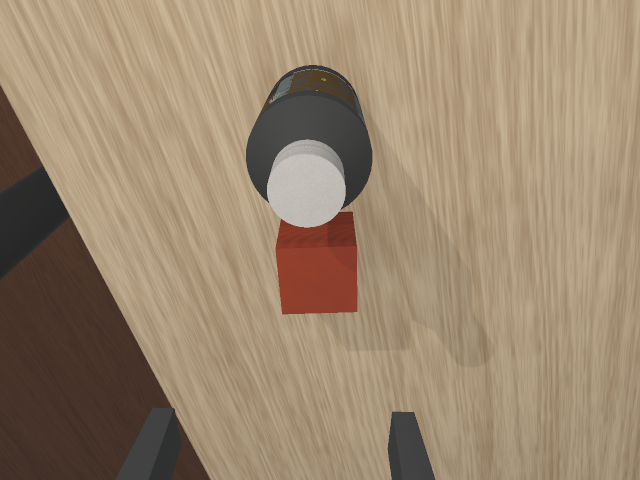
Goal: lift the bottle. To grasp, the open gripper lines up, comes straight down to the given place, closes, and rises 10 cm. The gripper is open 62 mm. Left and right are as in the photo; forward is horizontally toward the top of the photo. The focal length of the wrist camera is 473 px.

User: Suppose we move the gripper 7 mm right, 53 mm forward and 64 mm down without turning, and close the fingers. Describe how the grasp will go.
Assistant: It's held firmly, and lifts cleanly.

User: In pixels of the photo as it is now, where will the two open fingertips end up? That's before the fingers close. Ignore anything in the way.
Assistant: (224, 180) and (397, 183)
